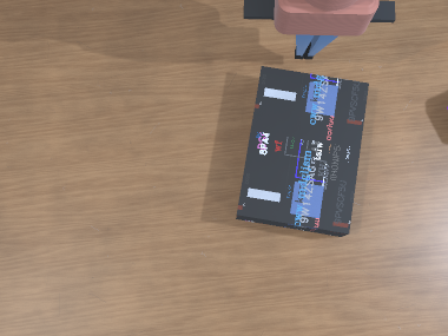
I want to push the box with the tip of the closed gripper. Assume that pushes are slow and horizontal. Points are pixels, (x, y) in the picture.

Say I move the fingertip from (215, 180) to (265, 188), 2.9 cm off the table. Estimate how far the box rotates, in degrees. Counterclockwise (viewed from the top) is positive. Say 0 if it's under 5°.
16
